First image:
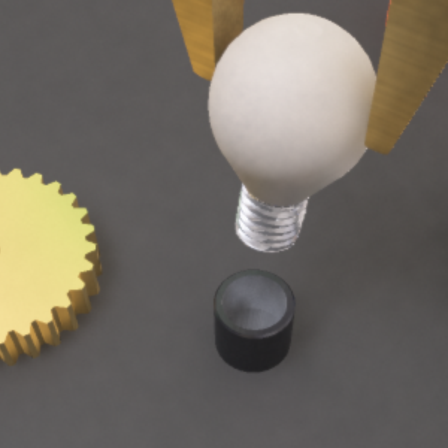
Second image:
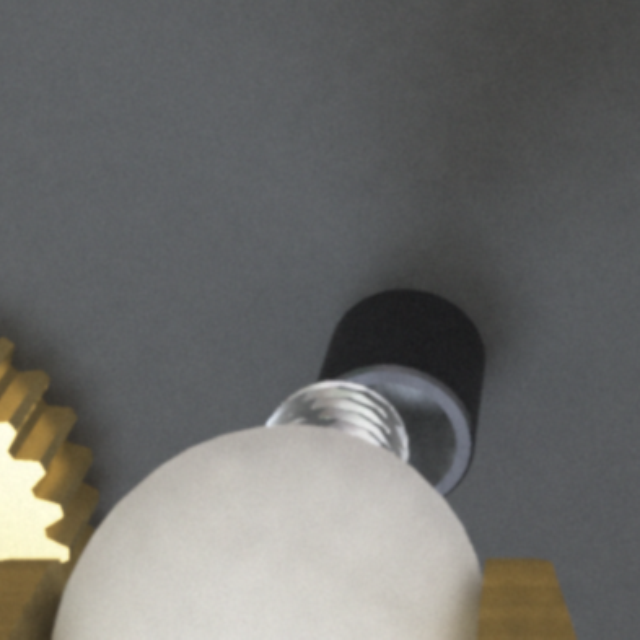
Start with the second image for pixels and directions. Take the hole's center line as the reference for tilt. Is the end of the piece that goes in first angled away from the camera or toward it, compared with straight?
away

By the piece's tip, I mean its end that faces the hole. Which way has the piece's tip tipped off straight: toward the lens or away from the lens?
Away from the lens, by 9.8°.

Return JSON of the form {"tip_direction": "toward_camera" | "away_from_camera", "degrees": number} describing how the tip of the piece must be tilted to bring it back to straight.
{"tip_direction": "toward_camera", "degrees": 9.8}

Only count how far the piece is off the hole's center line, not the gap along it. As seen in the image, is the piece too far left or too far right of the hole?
Too far left

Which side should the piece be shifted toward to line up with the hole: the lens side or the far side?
the far side

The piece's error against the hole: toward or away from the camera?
Toward
